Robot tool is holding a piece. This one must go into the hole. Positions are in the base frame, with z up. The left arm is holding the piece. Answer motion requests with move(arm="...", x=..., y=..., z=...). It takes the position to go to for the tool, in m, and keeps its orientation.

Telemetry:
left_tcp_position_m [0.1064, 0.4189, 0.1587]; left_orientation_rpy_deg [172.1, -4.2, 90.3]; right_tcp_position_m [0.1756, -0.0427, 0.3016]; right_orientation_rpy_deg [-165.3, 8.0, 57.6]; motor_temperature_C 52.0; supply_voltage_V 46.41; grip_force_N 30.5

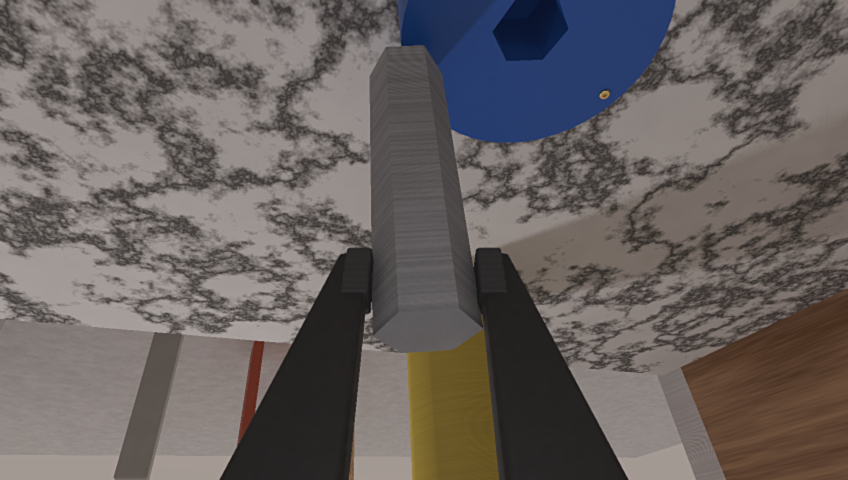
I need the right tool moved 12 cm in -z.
move(arm="right", x=0.1756, y=-0.0427, z=0.1816)

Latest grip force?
30.5 N

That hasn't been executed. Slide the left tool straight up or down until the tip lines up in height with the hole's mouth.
move(arm="left", x=0.1064, y=0.4189, z=0.1479)
